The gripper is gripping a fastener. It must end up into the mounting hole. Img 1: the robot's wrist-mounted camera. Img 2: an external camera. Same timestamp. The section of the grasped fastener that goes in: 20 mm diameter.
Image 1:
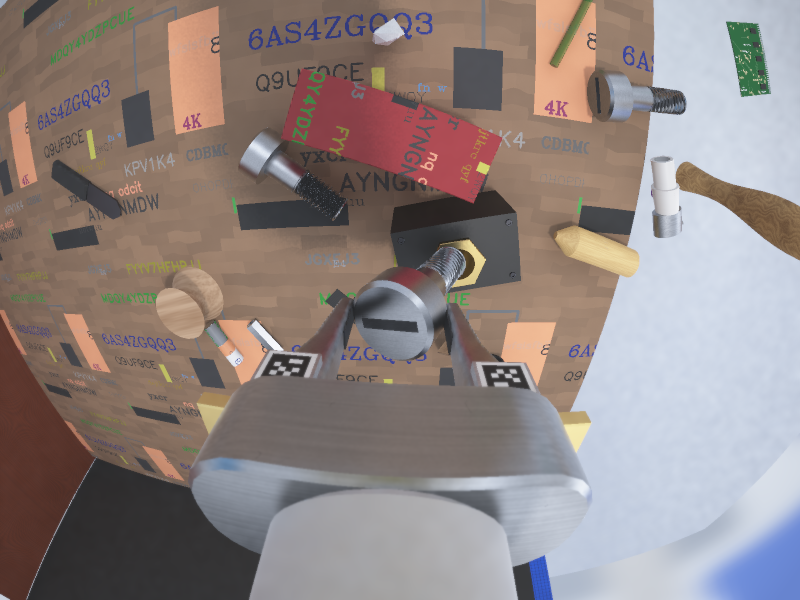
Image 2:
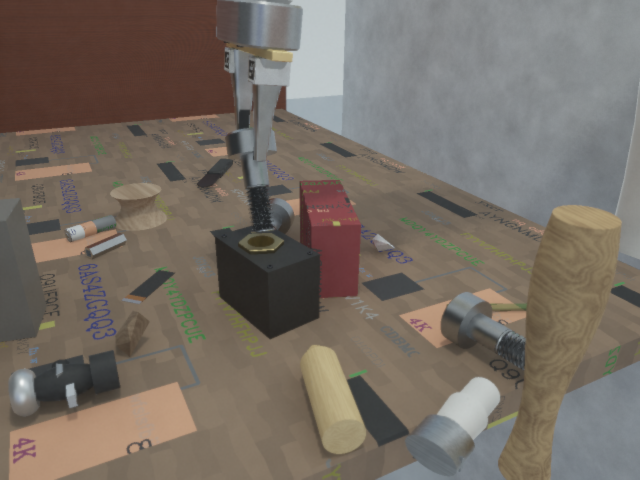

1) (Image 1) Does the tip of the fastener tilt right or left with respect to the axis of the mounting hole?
right

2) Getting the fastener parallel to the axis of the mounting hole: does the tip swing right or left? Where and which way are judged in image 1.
left

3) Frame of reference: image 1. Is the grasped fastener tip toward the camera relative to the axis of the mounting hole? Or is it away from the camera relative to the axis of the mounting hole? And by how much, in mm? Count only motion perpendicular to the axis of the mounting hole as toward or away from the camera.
toward, 5.7 mm

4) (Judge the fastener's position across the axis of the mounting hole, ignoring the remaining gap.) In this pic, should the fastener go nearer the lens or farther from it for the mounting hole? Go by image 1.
Farther

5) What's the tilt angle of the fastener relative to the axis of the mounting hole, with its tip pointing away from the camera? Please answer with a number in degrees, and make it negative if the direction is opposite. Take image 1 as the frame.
+11

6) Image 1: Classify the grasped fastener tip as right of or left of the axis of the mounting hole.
left

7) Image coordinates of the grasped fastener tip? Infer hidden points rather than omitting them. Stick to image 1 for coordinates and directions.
[450, 261]

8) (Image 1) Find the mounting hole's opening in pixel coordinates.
[458, 264]

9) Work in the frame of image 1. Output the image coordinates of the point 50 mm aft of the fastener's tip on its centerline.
[416, 297]

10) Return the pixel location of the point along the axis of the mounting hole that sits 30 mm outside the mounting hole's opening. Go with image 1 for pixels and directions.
[464, 289]

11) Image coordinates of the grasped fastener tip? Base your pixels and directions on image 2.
[263, 231]

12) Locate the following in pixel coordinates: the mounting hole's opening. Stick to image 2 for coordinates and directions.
[261, 241]

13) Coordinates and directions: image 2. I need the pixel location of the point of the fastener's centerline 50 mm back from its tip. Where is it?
[254, 167]

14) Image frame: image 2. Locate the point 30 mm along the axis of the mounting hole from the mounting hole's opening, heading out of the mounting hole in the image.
[259, 204]

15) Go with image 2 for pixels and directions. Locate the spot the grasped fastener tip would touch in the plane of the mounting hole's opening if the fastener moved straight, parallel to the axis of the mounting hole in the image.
[263, 237]

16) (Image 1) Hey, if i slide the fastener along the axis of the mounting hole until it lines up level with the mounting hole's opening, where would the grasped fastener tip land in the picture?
[449, 258]

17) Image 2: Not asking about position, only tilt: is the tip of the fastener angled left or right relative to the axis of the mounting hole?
right

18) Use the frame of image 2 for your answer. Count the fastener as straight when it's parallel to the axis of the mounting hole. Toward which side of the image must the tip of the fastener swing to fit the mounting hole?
Left
